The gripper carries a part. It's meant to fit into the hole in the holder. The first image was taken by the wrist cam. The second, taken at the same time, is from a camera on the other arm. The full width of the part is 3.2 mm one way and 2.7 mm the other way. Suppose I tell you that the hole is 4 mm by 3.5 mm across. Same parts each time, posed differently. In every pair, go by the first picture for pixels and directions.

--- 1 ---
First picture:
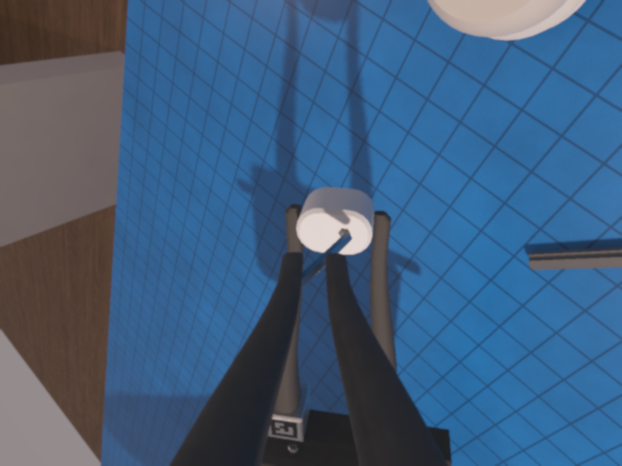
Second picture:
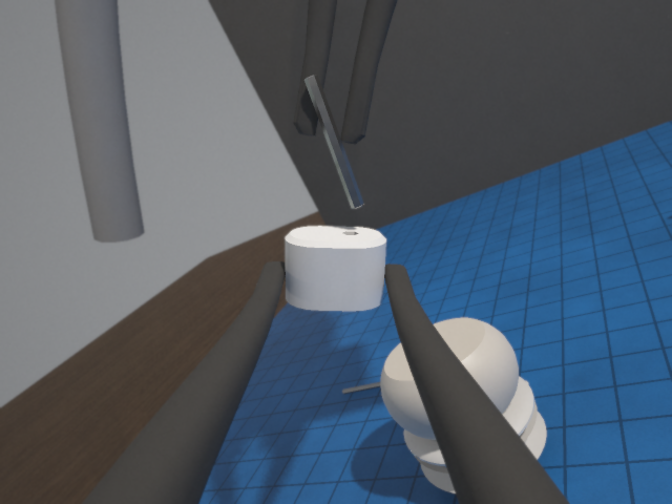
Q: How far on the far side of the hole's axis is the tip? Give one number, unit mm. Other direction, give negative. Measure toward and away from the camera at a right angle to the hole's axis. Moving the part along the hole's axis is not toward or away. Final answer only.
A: -2.6

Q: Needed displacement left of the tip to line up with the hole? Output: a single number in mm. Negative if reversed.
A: 1.3
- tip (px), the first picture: [348, 236]
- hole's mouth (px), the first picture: [344, 233]

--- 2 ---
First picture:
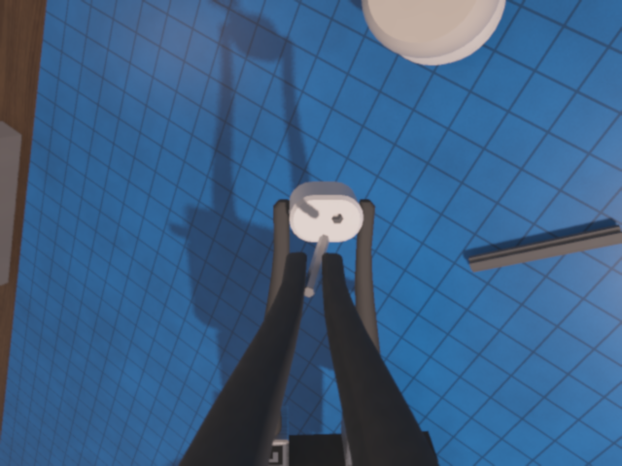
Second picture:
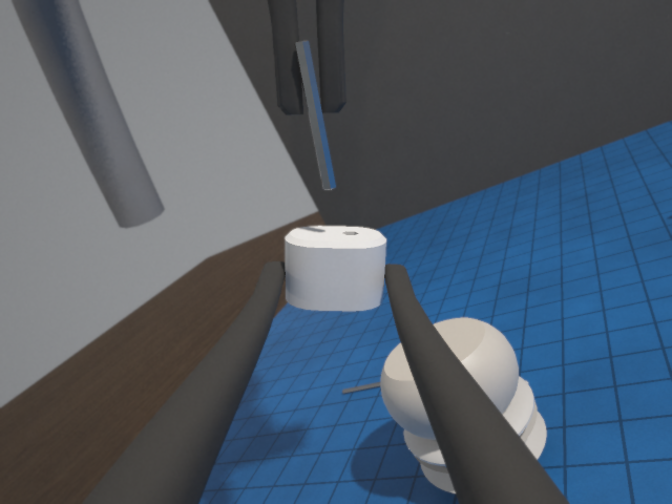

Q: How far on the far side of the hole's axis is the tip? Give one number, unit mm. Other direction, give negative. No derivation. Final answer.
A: 0.9

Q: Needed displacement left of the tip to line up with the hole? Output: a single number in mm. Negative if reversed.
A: -5.4
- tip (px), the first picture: [324, 238]
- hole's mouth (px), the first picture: [337, 218]
